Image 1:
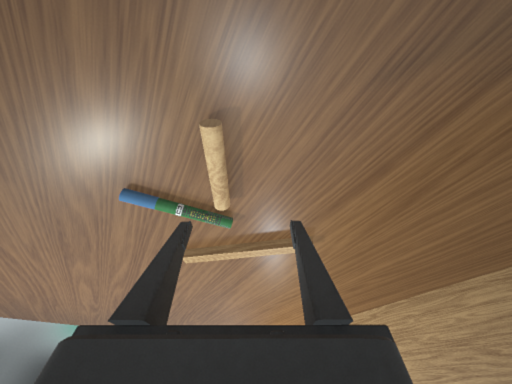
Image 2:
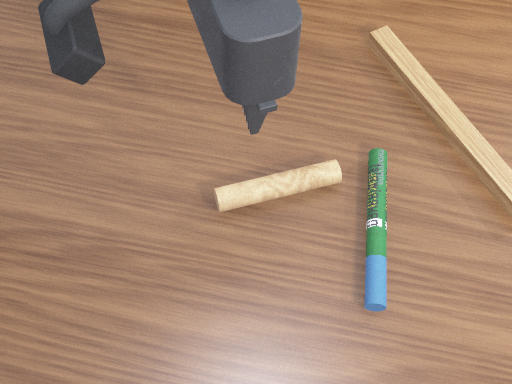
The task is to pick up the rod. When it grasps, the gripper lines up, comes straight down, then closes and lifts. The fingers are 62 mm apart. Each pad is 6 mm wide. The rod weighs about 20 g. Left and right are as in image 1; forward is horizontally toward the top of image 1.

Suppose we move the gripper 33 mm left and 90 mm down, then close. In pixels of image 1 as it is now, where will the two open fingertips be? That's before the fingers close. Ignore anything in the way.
[182, 151] and [244, 150]

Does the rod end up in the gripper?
Yes.

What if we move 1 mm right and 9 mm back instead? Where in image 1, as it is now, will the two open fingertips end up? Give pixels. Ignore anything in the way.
[196, 232] and [289, 231]

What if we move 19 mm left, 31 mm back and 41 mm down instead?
[190, 208] and [258, 207]

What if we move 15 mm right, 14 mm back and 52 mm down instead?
[227, 187] and [296, 186]

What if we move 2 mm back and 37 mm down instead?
[204, 187] and [283, 187]

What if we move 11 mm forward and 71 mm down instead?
[210, 150] and [280, 149]

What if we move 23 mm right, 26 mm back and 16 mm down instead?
[233, 228] and [312, 227]

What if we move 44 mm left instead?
[122, 223] and [219, 222]
